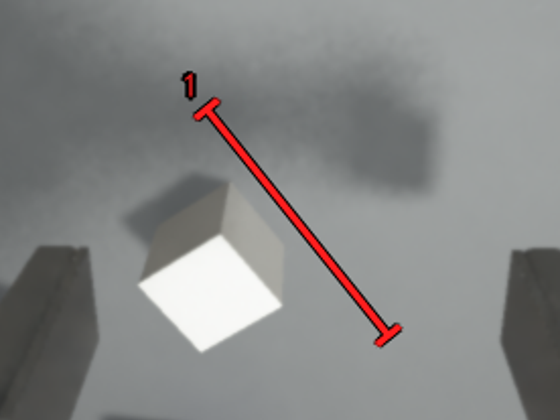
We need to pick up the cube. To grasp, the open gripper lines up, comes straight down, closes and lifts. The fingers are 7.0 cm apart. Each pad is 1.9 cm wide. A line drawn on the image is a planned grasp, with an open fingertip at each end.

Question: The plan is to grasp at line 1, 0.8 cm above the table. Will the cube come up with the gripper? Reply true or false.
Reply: false
